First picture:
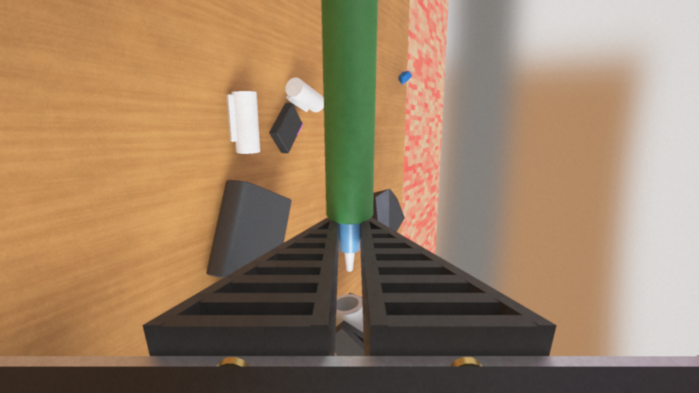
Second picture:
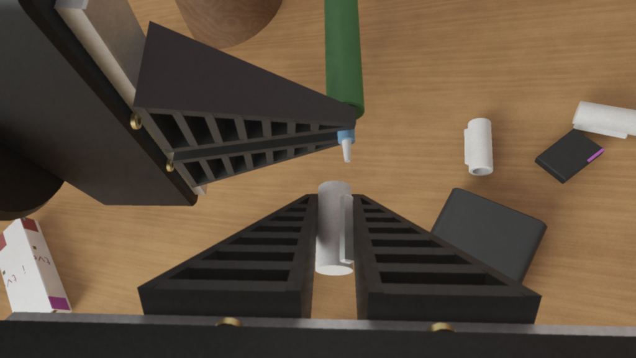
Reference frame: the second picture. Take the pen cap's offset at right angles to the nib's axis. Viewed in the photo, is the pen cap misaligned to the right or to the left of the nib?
Left
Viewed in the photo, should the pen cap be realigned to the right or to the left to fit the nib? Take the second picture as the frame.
Right
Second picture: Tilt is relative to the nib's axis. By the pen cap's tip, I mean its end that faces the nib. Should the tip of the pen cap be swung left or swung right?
It should be swung left.
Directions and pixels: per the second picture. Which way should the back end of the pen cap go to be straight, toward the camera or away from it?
Away from the camera, by 8.5°.
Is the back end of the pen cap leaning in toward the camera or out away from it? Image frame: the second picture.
toward
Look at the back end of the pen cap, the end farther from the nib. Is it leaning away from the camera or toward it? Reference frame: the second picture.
Toward it
